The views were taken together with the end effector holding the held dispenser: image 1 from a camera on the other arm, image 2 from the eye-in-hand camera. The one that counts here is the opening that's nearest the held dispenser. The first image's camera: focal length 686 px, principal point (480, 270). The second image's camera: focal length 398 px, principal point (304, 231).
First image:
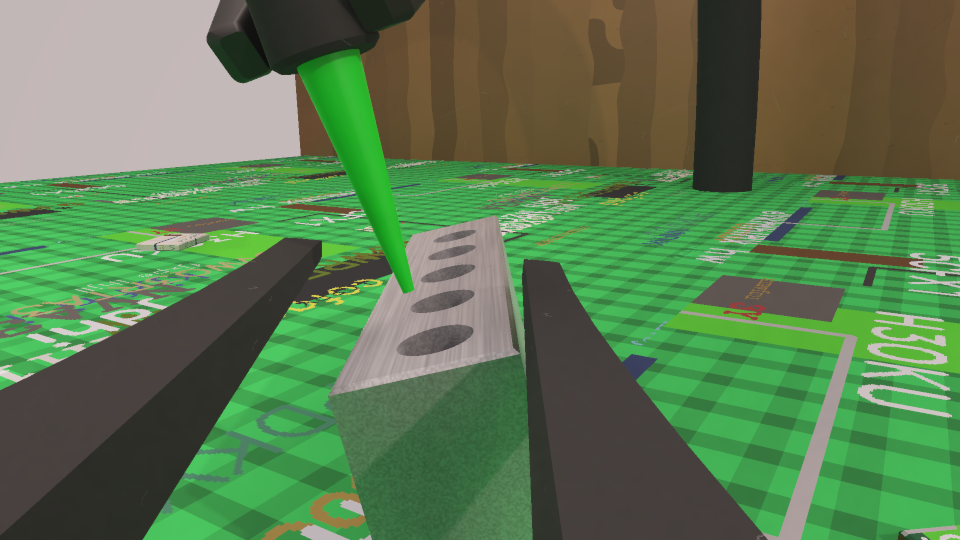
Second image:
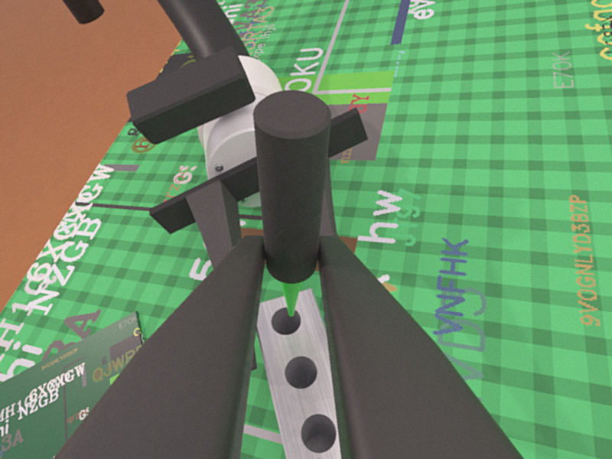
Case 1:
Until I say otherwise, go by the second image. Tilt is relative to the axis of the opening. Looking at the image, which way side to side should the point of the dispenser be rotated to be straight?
Right
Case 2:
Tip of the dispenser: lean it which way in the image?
Right
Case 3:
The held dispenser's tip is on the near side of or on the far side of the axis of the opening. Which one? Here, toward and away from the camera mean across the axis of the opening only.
near side
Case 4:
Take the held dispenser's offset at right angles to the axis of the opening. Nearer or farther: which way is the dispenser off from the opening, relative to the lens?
Nearer
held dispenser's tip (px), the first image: (408, 291)
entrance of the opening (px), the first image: (435, 339)
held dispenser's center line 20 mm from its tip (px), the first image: (369, 176)
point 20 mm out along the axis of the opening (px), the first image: (404, 225)
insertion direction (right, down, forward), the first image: [0.23, 0.95, 0.23]
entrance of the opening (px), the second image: (286, 320)
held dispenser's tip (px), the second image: (291, 314)
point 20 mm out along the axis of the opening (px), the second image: (282, 299)
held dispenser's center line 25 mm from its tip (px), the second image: (291, 284)
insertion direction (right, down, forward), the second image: [0.05, 0.61, 0.79]
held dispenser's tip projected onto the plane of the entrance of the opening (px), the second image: (292, 323)
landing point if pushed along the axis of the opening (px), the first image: (421, 339)
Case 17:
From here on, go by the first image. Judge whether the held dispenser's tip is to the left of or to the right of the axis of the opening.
left
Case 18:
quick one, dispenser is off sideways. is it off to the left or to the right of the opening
to the left
